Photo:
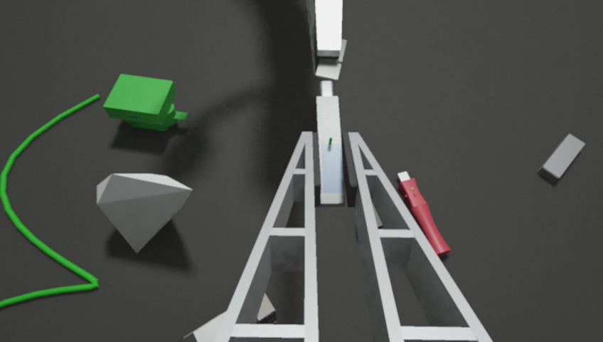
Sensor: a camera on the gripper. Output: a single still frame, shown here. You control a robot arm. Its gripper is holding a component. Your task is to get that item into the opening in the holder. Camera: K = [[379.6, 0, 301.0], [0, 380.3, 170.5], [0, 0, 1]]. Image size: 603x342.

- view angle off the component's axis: 52°
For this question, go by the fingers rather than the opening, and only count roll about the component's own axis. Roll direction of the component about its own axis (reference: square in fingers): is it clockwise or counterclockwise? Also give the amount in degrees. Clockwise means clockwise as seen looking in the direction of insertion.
Can't tell exactly from this view: probably between 19° clockwise and 11° counterclockwise. A closer look or another angle would help.
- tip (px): (326, 83)
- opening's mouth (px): (325, 83)
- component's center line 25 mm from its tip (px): (329, 136)
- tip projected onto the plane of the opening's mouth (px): (327, 78)
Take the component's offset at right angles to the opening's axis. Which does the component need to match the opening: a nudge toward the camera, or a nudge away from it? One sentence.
It needs a nudge away from the camera.
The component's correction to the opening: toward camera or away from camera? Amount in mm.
Away from camera, 4 mm.
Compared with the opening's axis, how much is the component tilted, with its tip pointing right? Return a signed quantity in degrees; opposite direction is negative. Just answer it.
-14
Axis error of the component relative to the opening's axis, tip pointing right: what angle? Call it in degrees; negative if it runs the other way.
-14
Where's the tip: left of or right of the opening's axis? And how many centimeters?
0.0 cm
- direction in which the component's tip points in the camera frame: [-0.02, -0.90, 0.43]
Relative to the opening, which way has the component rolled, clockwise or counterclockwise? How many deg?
Hard to tell from this view: somewhere between 14° clockwise and 15° counterclockwise. A closer look or another angle would help.
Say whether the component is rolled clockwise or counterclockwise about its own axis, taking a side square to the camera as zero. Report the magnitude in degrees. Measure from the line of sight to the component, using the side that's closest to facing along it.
Hard to tell from this view: probably between 10° clockwise and 19° counterclockwise. I'd look again from closer, or from another side.
